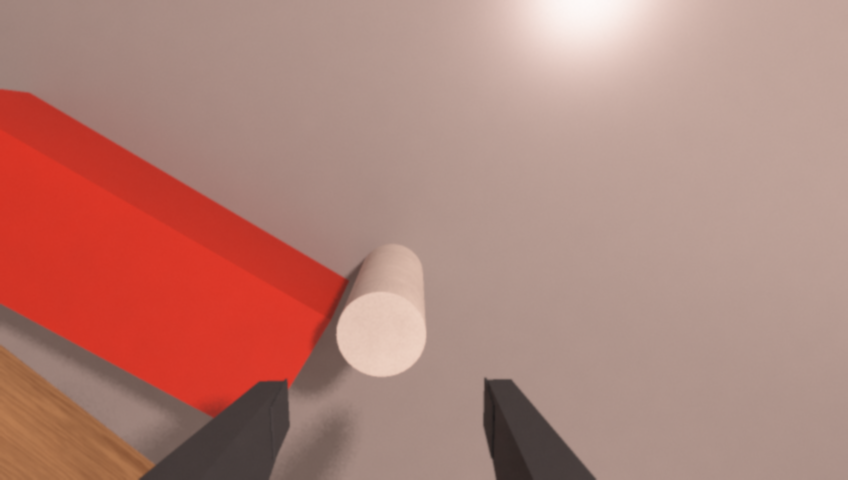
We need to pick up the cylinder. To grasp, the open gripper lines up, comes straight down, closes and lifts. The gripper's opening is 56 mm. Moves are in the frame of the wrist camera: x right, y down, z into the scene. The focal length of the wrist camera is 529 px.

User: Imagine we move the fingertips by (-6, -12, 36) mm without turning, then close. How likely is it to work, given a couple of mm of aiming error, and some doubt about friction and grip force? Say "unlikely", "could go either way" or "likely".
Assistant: could go either way

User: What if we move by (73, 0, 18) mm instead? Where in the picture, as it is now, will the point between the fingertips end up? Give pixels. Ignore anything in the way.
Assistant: (618, 384)

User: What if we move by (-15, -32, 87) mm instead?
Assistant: (367, 271)
